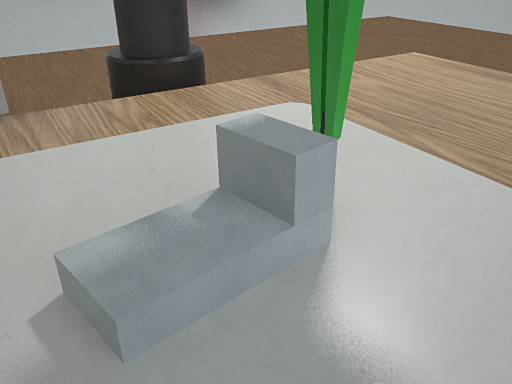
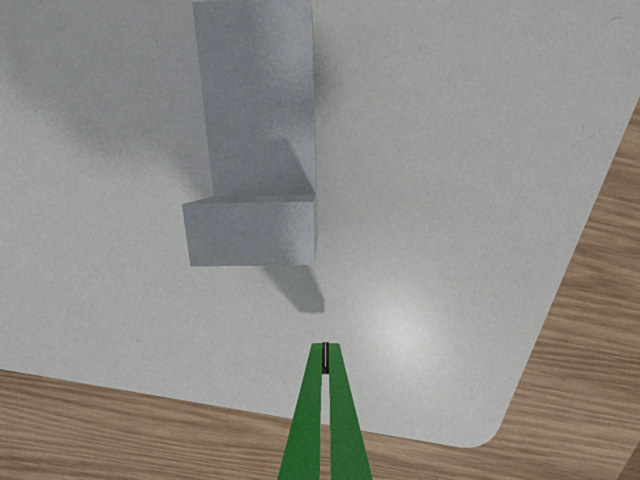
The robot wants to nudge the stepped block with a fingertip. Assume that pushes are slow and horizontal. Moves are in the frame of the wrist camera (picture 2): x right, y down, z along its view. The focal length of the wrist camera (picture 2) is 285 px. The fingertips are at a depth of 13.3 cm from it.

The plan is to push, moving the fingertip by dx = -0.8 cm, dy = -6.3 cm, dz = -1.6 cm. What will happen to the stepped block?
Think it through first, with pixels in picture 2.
The push goes from (325, 347) to (308, 209).
In picture 2, it goes mostly up.
The center of mass is at (263, 160).
The push's line passes right of the center of mass.
Pushing up, right of the center of mass, turns it counterclockwise.
Answer: It slides, and turns counterclockwise by about 5° (seen from above).
